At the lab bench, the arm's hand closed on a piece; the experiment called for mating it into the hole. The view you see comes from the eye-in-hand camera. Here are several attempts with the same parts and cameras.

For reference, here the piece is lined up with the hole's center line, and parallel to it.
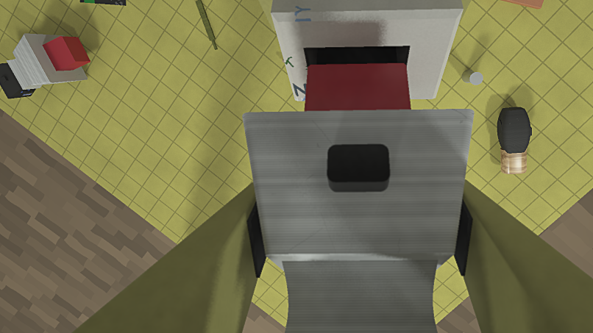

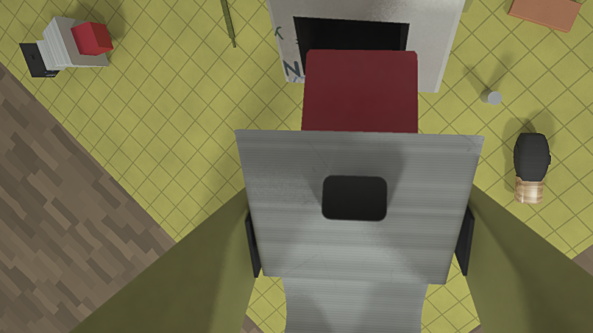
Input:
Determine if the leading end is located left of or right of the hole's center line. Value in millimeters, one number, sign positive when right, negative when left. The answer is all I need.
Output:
4
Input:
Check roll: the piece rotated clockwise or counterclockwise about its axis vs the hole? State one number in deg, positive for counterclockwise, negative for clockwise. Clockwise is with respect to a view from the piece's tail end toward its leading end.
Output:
0.3
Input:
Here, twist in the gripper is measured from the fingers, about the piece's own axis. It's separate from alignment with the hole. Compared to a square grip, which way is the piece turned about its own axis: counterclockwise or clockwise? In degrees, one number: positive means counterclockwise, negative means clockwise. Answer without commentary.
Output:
1.4
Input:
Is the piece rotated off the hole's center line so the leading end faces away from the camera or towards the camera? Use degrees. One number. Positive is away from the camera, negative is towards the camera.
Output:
-18.8
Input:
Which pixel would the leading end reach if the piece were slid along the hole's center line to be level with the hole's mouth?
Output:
(364, 53)

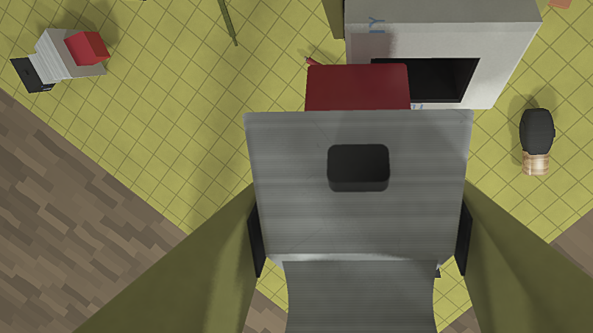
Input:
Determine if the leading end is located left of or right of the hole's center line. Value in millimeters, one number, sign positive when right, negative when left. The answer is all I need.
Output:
-22
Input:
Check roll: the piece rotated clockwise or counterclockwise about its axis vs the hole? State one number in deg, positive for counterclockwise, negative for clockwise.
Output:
0.0
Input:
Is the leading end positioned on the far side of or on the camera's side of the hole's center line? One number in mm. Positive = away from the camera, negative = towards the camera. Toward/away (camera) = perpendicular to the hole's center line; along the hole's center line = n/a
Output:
-3
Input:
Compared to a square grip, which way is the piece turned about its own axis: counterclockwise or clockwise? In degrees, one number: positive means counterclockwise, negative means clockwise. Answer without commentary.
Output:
0.0
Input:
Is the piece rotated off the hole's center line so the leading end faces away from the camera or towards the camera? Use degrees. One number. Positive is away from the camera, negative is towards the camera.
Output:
0.9
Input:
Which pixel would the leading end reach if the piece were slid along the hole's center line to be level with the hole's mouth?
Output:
(357, 81)
